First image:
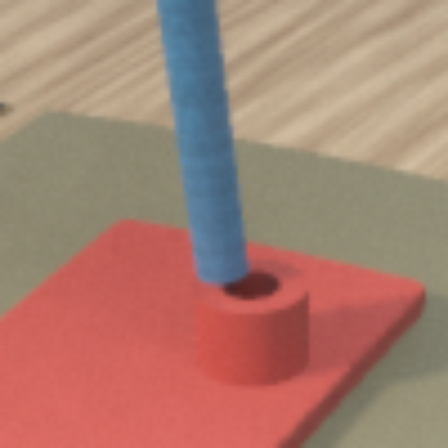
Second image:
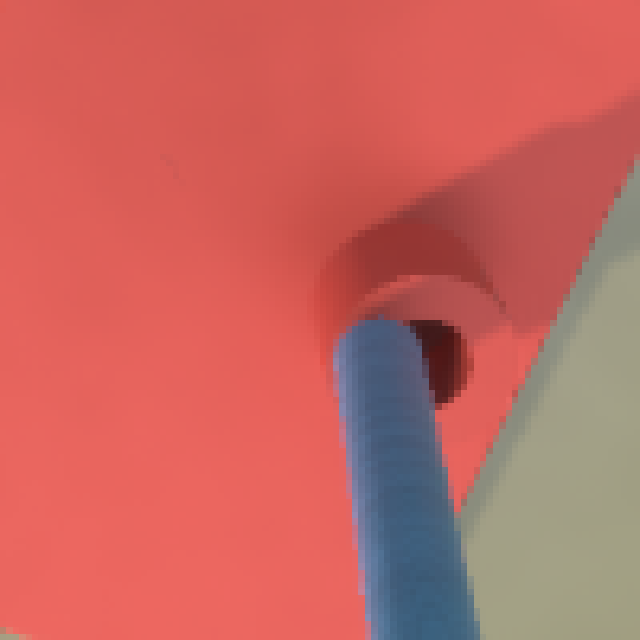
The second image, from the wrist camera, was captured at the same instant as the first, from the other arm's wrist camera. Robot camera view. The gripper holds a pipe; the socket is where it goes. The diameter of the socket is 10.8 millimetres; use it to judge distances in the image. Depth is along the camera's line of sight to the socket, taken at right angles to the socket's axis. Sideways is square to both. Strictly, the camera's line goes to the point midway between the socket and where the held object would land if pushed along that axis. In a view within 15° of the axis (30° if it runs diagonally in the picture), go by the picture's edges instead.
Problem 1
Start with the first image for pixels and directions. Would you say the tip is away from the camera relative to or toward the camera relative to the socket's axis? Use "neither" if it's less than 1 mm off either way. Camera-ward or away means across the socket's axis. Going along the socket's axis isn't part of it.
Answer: away
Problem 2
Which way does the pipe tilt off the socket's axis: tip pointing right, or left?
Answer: right
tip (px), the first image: (222,271)
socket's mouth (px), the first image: (250,285)
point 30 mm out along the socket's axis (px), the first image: (246,142)
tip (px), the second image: (377,359)
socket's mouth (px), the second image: (423,365)
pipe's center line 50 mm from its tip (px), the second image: (418,603)
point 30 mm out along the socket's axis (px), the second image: (471,490)
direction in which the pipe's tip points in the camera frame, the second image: [-0.02, -0.50, 0.86]
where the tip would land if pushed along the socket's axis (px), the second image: (375,351)
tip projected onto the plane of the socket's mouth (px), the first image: (223,280)
